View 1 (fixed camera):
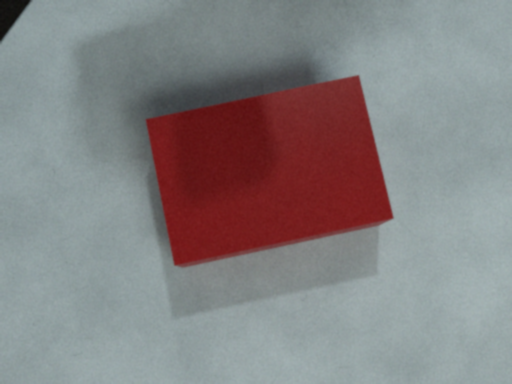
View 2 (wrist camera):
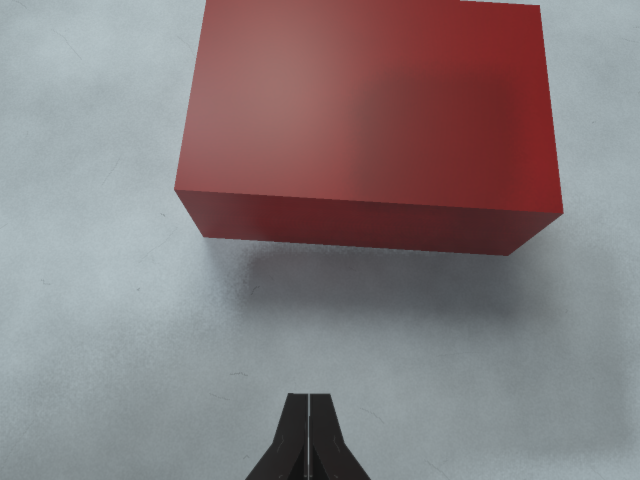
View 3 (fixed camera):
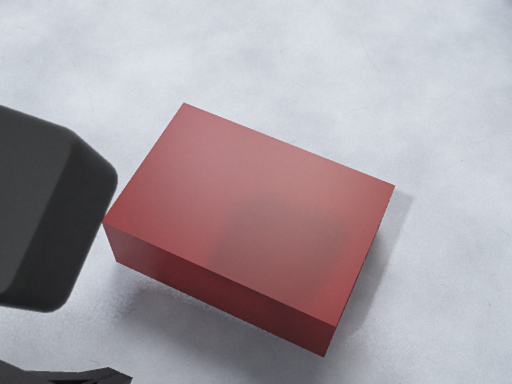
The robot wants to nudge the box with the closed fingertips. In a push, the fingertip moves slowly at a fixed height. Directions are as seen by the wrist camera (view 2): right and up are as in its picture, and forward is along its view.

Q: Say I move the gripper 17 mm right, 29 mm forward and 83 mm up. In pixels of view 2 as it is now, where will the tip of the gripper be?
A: (364, 132)

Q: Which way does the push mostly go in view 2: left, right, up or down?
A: up

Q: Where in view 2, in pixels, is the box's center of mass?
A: (364, 126)

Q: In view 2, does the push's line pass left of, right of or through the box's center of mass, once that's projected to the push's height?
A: Through it

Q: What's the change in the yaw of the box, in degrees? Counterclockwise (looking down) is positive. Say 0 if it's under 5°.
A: 0
